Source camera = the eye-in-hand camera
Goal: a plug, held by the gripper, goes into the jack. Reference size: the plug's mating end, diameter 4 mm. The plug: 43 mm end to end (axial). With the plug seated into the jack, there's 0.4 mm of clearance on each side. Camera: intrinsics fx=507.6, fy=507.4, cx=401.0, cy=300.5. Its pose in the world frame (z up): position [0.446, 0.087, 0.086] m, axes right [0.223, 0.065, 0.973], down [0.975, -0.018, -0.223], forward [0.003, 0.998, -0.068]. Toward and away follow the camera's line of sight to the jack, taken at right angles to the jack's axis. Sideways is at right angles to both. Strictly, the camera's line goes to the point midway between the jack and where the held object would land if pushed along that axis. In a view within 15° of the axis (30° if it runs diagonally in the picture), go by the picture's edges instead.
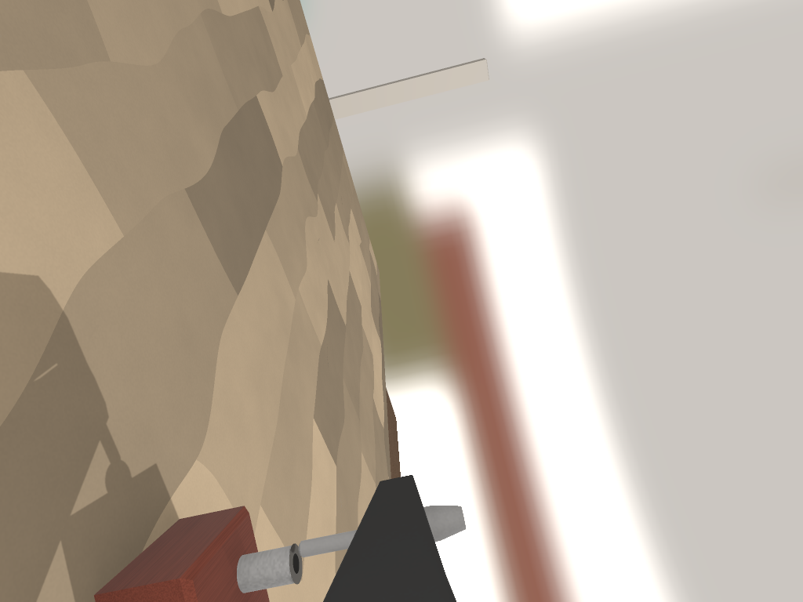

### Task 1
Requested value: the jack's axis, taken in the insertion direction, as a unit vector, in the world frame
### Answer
[0.00, 0.00, -1.00]
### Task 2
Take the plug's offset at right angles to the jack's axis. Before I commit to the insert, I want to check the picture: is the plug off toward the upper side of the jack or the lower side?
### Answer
It's off toward the upper side in the picture.
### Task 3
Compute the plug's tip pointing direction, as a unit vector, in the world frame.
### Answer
[0.00, 0.00, -1.00]
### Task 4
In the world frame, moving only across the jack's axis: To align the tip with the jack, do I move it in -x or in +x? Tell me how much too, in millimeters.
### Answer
3 mm +x
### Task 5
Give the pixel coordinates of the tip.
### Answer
[300, 549]
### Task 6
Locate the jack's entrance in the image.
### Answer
[295, 563]
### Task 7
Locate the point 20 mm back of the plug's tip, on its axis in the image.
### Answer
[374, 534]
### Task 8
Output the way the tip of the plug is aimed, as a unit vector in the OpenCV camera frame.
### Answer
[-0.97, 0.22, 0.07]
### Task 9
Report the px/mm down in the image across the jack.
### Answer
4.3
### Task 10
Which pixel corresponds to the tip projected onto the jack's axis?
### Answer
[301, 562]
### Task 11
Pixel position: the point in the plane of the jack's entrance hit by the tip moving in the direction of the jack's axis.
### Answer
[294, 550]
